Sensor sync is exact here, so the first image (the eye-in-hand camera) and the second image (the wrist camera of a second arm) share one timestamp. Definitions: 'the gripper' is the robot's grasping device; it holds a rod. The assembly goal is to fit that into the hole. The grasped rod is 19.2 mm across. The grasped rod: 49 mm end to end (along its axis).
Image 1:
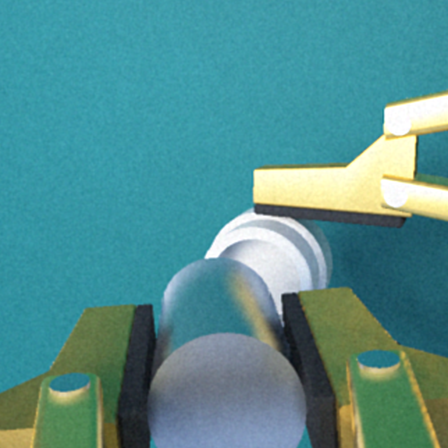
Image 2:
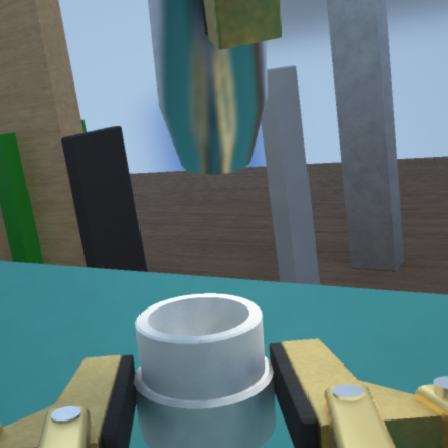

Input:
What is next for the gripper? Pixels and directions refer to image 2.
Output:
Swing the rod's tail end 16 degrees away from the camera, pivoting on its tip. Move the rod 5.8 mm left and 1.0 mm toward the camera. Then guide it straight in.
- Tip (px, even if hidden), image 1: x=215, y=293
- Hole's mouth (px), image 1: x=254, y=284
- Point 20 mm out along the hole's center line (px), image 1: x=232, y=310
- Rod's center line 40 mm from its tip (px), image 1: x=223, y=380
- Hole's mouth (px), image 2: x=198, y=315
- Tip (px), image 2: x=216, y=160
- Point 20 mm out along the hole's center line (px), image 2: x=189, y=215
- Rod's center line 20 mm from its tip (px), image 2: x=209, y=51
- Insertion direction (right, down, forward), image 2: [0.09, 0.97, 0.22]
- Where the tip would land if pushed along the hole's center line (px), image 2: x=227, y=310
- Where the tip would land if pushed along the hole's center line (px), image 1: x=251, y=257
